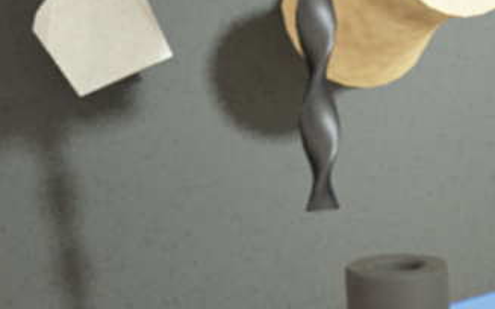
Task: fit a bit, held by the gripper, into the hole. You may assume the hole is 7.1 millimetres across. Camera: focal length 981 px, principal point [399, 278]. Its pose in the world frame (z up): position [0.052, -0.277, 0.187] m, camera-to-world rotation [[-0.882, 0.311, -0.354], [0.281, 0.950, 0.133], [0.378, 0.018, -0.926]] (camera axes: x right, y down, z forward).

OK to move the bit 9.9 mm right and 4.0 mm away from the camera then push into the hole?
Not yet. Tilt the bit's back end 3° toward the camera, pivoting on its leading end. Then make that move, and guide it straight in.
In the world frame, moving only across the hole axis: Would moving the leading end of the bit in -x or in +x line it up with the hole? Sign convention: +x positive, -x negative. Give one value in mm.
-10.5
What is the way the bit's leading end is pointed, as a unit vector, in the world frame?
[0.22, 0.96, -0.15]
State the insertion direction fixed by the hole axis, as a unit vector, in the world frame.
[0.20, 0.96, -0.20]
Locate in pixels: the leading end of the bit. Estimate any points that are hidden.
[322, 209]
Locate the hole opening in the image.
[397, 264]
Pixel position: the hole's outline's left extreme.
[371, 265]
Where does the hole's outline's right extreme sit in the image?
[422, 263]
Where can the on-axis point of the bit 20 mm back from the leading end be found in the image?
[317, 55]
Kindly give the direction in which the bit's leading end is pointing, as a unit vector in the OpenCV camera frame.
[0.02, 0.98, 0.19]
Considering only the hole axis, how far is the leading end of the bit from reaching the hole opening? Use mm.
8.7 mm
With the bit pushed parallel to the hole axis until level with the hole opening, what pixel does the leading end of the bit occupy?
[325, 273]
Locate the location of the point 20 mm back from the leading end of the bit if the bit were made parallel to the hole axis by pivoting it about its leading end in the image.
[316, 55]
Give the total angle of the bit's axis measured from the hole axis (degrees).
3°
